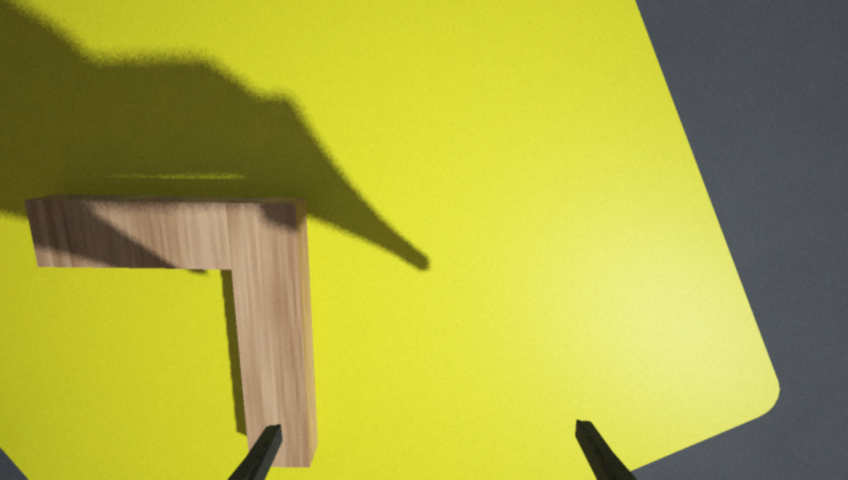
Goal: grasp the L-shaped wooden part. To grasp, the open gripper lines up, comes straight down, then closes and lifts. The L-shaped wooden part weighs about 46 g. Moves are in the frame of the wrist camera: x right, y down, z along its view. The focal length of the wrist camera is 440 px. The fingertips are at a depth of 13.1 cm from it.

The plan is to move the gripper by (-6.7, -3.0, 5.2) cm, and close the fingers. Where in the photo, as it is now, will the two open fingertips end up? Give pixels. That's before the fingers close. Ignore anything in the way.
(163, 305) and (371, 301)

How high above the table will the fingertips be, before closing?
0.7 cm

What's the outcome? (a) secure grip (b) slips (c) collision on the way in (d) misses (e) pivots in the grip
a
